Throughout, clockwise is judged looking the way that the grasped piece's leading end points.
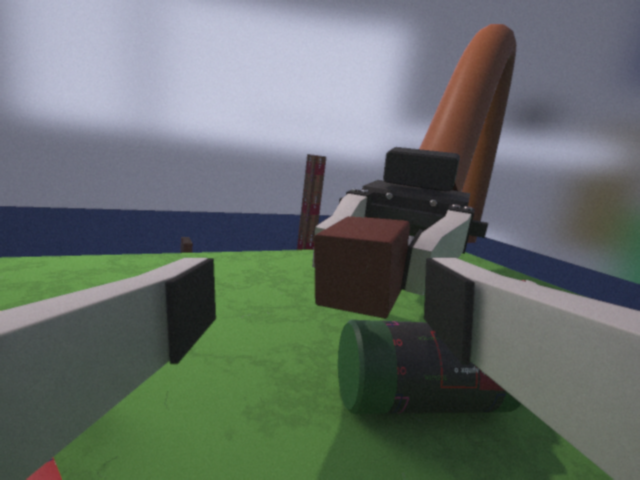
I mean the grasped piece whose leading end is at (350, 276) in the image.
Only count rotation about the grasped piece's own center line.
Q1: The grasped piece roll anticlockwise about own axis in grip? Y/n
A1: No
